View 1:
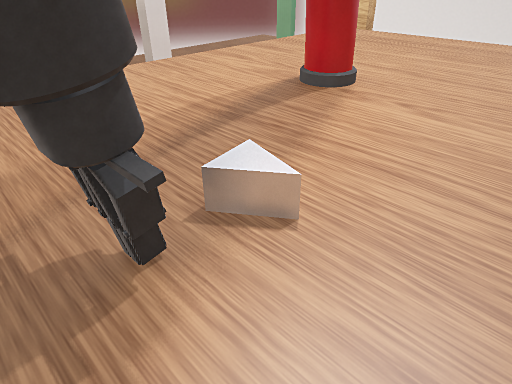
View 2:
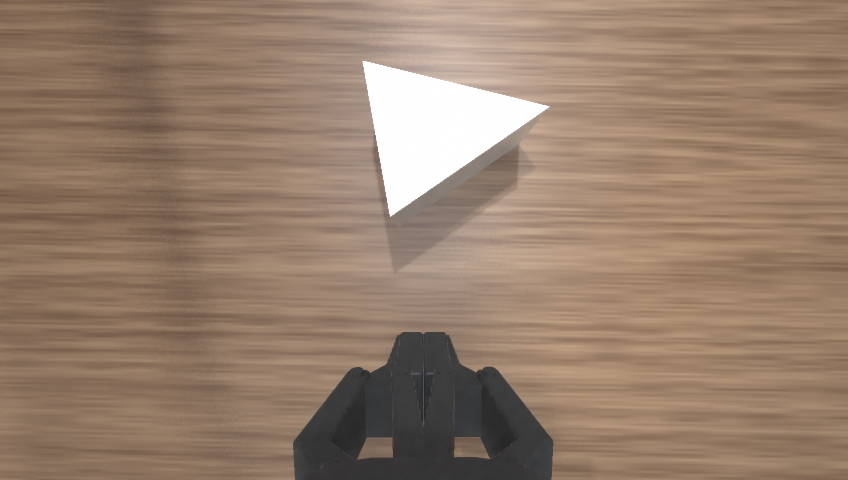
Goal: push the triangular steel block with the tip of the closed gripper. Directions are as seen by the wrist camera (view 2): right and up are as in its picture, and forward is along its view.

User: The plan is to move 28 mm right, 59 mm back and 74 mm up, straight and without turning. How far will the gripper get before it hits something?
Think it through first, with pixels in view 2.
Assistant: Path of the gripper's tip: [423, 354] to [530, 148]
Height above the table: 5 mm to 69 mm
Nothing is in the way.
Answer: All the way
